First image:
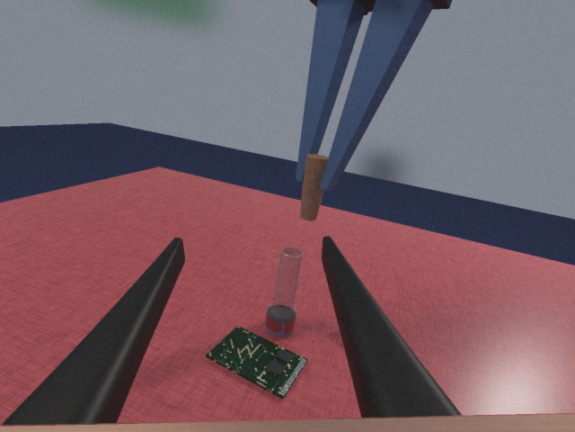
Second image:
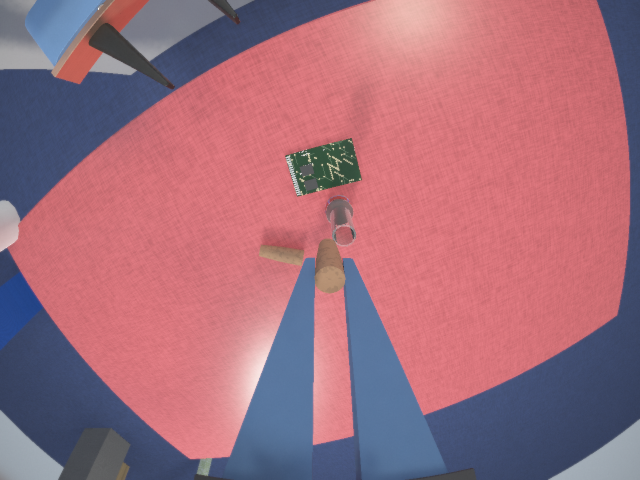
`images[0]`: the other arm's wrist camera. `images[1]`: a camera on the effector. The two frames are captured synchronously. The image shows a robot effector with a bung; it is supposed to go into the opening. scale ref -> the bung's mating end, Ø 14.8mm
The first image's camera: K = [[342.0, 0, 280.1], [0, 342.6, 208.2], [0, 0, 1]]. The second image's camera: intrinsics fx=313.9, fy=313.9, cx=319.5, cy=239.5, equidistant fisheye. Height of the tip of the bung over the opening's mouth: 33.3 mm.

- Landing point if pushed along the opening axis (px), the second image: (326, 227)
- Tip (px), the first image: (308, 217)
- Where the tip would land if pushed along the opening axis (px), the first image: (300, 260)
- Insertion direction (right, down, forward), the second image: [-0.01, -0.40, 0.92]
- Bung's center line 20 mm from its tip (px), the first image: (312, 190)
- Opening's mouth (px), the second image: (344, 235)

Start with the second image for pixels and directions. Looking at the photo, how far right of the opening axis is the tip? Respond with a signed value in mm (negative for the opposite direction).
-12

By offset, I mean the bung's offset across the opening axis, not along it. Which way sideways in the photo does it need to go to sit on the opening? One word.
right
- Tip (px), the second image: (327, 246)
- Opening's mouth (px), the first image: (292, 251)
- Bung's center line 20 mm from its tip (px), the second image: (328, 260)
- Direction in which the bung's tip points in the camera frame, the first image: [-0.13, 0.93, 0.33]

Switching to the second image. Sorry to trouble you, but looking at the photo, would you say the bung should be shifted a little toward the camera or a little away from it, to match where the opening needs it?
away
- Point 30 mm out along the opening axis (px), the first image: (298, 214)

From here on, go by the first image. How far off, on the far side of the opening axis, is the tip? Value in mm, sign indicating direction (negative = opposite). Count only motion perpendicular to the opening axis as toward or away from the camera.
-13
